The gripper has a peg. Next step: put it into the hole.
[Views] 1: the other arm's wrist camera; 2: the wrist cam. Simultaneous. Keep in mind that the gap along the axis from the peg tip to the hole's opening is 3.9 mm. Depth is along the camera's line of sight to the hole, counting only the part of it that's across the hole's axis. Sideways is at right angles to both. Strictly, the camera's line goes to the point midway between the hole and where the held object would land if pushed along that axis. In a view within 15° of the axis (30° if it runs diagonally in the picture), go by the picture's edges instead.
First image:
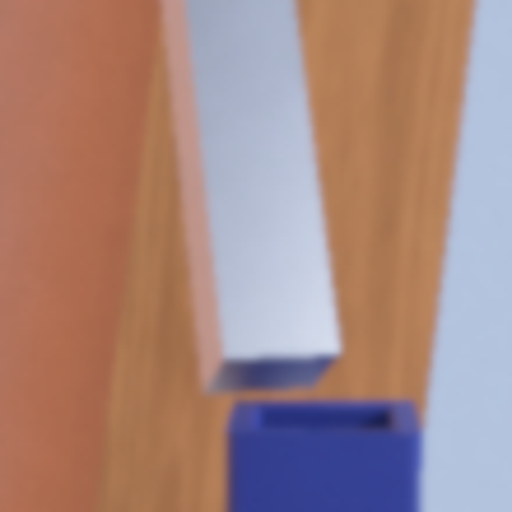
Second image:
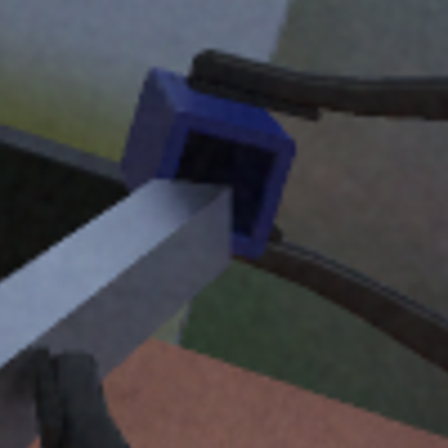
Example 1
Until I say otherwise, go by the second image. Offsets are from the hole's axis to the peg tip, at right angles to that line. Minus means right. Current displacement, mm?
6.5 mm

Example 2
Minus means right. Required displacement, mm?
-6.5 mm

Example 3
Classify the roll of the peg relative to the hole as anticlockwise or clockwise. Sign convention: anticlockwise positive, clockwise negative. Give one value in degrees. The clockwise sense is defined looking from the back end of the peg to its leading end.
16

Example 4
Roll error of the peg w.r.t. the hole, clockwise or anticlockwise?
Anticlockwise

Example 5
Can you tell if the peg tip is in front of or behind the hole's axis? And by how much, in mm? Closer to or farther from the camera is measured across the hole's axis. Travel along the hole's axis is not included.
1.7 mm behind

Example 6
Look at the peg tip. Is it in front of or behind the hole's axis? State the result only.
Behind

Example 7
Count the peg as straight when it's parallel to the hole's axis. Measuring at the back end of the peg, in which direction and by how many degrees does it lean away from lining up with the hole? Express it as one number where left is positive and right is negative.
+23°

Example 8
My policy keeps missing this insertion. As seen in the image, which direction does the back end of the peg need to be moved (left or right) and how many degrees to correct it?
Right, 23 degrees
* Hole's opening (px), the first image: [324, 415]
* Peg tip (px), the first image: [270, 374]
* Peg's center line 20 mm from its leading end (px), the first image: [250, 202]
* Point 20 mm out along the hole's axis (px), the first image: [324, 227]
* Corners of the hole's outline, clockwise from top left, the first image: [259, 403], [388, 404], [393, 428], [254, 428]
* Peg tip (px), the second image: [191, 221]
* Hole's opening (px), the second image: [219, 185]
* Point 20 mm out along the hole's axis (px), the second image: [240, 219]
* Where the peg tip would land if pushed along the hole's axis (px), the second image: [188, 214]
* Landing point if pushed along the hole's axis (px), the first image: [270, 409]

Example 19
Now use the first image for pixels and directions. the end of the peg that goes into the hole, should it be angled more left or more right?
left
